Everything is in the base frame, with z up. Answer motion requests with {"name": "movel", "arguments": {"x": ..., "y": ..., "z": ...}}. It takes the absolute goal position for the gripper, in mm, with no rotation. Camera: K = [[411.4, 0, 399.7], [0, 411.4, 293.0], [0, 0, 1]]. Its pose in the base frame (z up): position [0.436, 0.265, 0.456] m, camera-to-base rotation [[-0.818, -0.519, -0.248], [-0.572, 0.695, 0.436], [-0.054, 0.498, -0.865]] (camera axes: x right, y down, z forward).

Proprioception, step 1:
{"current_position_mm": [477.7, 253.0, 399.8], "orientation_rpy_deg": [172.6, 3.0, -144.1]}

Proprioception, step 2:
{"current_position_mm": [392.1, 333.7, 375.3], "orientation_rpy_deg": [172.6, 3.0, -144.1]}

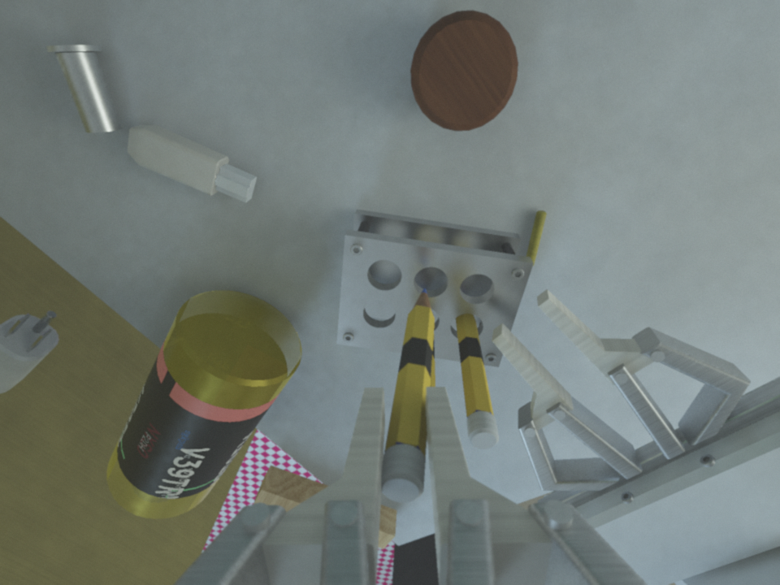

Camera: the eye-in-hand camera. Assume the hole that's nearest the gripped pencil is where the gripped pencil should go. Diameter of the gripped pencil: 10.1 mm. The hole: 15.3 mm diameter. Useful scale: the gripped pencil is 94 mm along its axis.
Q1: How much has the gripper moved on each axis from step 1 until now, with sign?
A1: [-85.6, 80.7, -24.5]

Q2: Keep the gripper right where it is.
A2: {"name": "movel", "arguments": {"x": 392.1, "y": 333.7, "z": 375.3}}
